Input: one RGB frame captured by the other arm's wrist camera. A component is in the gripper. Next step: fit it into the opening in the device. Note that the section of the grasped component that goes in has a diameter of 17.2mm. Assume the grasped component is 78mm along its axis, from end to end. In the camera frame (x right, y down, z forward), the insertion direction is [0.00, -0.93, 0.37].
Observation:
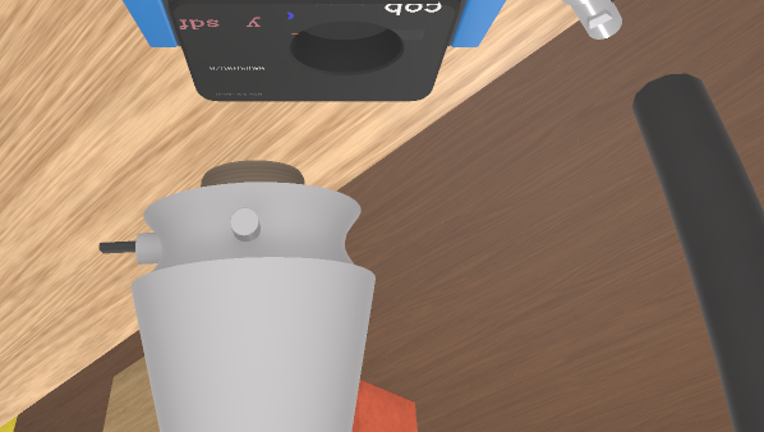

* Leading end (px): (252, 177)
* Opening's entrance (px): (345, 50)
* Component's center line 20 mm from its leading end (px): (255, 298)
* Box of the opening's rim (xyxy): [290, 22, 401, 74]
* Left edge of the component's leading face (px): (203, 179)
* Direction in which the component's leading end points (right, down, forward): [-0.05, -0.92, 0.39]
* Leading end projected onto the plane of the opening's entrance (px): (256, 75)
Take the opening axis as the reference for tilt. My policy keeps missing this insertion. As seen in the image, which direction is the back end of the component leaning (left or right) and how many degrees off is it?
Right, 3 degrees
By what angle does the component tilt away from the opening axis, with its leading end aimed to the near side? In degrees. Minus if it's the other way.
-1
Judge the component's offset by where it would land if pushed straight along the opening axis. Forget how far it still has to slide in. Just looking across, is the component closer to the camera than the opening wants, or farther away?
farther away
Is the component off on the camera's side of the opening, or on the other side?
the other side
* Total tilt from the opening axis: 3°
